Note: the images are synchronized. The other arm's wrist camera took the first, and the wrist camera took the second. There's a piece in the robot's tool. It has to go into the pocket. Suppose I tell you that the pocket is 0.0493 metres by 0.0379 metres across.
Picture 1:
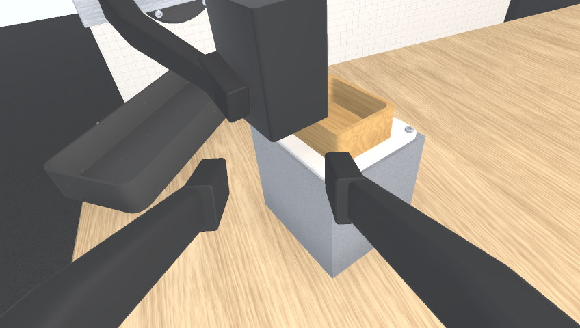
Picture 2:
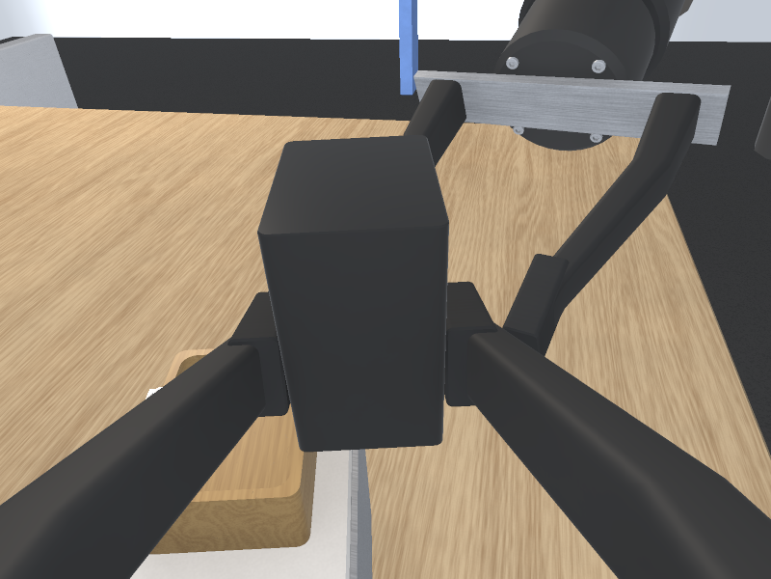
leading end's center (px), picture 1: (276, 110)
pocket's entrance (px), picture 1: (334, 100)
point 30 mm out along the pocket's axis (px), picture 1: (334, 50)
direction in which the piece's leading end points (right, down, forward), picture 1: [0.09, 0.77, 0.63]
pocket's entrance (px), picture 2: (229, 412)
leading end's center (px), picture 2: (370, 380)
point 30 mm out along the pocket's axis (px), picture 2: (204, 327)
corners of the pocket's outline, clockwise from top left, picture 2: (183, 355), (305, 349), (288, 487), (129, 495)
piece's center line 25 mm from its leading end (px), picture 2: (364, 304)
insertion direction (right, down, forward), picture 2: [0.04, 0.82, 0.58]
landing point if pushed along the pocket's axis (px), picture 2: (372, 406)
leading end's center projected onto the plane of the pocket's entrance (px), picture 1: (278, 126)

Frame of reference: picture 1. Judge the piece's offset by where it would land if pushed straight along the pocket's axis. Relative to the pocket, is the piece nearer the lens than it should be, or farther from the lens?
Nearer

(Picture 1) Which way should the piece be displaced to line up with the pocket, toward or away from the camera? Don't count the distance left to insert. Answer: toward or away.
away
